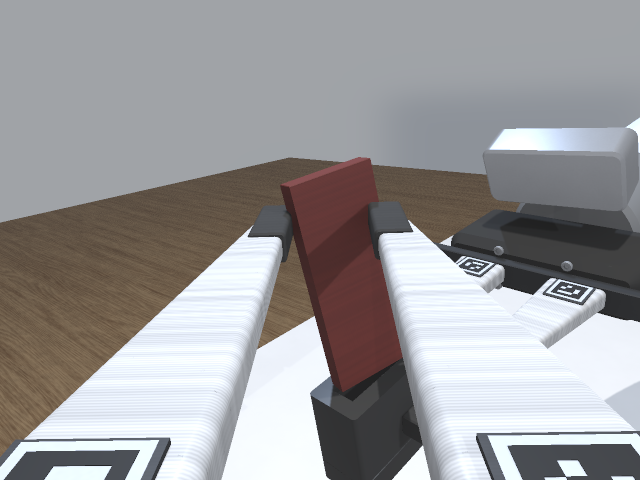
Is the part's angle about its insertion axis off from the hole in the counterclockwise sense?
No.

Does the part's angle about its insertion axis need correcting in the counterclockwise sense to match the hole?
Yes.

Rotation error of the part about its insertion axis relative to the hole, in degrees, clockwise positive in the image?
+14

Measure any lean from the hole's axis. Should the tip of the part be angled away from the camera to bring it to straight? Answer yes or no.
yes

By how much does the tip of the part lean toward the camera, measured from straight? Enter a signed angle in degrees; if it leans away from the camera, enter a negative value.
4°

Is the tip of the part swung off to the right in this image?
Yes.

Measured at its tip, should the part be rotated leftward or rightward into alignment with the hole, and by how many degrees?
Leftward, 5°

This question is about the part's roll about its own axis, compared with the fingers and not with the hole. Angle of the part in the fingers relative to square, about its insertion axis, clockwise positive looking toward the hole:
-32°

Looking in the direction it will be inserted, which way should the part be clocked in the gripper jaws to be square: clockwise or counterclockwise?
Clockwise

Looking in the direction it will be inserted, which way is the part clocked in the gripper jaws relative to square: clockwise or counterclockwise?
Counterclockwise
